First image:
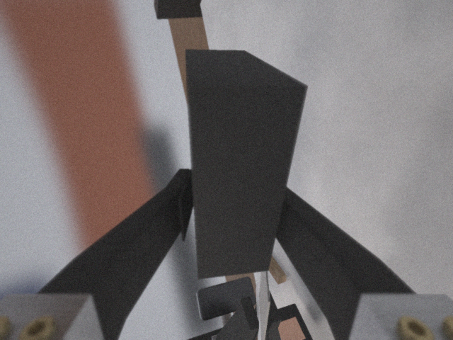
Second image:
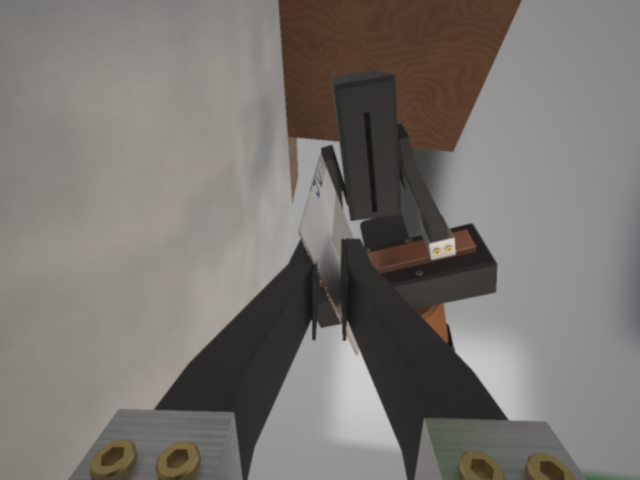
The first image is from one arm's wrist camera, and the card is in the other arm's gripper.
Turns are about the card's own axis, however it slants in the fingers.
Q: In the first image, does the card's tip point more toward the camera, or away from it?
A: toward
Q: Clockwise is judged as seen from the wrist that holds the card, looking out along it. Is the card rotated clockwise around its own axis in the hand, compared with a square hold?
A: no
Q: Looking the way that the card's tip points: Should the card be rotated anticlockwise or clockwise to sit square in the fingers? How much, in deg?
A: clockwise, 21°
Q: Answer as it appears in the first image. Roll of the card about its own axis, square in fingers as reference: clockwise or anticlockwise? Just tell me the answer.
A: clockwise
